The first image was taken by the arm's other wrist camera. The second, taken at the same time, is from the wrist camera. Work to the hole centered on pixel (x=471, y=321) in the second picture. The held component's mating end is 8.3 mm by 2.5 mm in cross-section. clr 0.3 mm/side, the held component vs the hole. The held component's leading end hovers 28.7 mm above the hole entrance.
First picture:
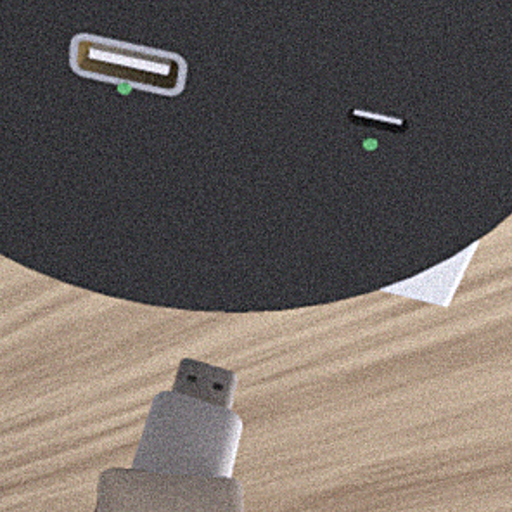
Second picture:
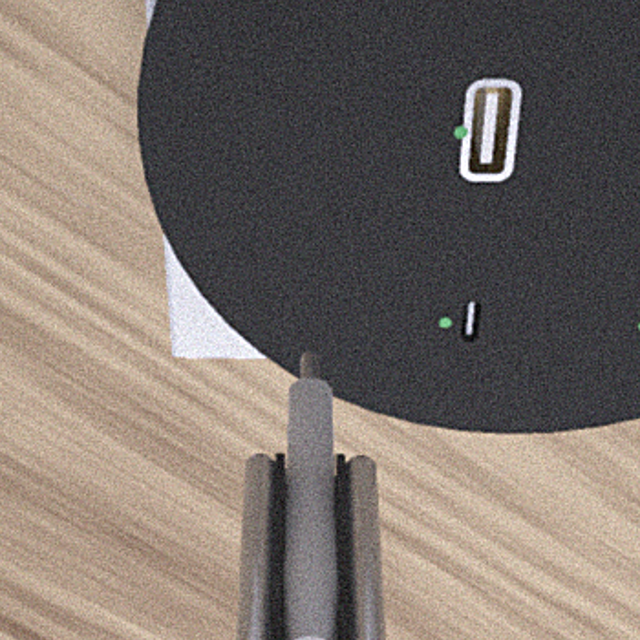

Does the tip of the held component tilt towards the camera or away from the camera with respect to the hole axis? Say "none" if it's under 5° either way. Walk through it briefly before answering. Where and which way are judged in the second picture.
Tip at (310, 374)
30 mm back along its center line: (310, 567)
If it were straight, that would be at (310, 576)
The difference has a component of 8.7 px towards the camera
At about 6.21 px/mm, that's 8.7 / 6.21 = 1.4 mm
Its rear end leans asin(1.4 / 30) = 3° that way, so its tip points away from the camera
Final answer: none
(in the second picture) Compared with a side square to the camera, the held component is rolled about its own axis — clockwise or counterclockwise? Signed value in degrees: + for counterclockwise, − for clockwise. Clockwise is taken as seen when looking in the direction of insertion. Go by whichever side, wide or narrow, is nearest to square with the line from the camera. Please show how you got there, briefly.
Across its tip, its midline runs from (301, 374) to (319, 374)
Square to the camera, that would run from (301, 374) to (319, 374)
So it's rolled about 0°
Final answer: 0
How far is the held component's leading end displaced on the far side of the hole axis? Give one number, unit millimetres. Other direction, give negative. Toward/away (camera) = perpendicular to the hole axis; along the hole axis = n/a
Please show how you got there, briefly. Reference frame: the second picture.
The second picture: tip at (310, 374), hole at (471, 321)
The first picture: tip at (209, 368), hole at (377, 120)
Let g be the gap along the axis, d the offset away from the second picture's camera, and s the offset to the right in the second picture
s ≈ -24.7 mm
In the second picture it looks 3.4 mm out along the axis: 0.67 g + 0.74 d + 0.08 s = 3.4
In the first picture it looks -20.6 mm across the axis (right is positive): 1.0 d + 0.07 s = -20.6
Solving: g = 28.9 mm, d = -18.9 mm
Final answer: -18.9
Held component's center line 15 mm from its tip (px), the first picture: (183, 463)
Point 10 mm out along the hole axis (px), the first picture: (374, 166)
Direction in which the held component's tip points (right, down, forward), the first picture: [0.30, -0.59, 0.75]
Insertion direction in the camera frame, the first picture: [0.25, -0.60, 0.76]
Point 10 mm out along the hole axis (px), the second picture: (480, 364)
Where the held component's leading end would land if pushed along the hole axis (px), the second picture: (310, 245)
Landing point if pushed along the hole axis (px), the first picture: (240, 224)
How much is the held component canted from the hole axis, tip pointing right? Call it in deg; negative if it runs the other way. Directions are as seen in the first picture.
3
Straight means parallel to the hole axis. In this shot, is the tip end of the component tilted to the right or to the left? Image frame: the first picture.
It's tilted to the right.
